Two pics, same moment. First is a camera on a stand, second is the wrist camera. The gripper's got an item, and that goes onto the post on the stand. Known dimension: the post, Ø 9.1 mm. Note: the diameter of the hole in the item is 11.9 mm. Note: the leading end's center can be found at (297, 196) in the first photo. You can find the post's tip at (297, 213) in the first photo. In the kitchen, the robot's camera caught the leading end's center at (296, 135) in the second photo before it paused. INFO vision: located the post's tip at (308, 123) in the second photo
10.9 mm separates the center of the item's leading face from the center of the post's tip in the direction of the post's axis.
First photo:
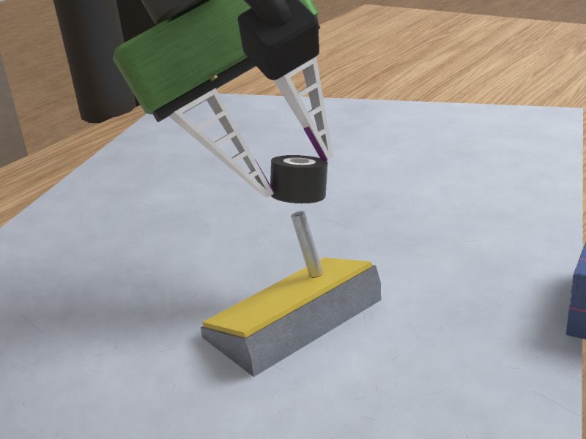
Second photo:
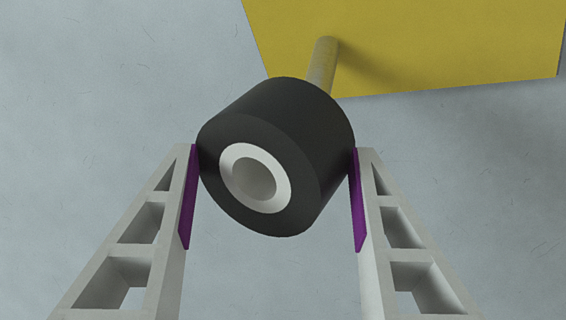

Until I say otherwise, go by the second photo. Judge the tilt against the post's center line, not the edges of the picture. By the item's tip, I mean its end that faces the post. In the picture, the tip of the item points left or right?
right
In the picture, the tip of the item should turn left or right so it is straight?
left
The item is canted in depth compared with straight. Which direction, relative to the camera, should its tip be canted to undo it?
Toward the camera
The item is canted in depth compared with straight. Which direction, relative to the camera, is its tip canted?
Away from the camera
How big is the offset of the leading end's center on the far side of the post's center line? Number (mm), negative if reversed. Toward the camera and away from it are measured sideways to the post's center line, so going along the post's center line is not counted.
-4.8
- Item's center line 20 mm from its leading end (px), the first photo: (299, 163)
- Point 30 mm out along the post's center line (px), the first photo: (283, 166)
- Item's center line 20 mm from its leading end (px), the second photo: (257, 175)
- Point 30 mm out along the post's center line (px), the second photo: (288, 204)
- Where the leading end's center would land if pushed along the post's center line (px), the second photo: (303, 109)
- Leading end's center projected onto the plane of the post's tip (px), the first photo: (302, 213)
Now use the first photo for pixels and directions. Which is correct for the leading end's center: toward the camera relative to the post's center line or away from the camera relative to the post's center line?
Toward
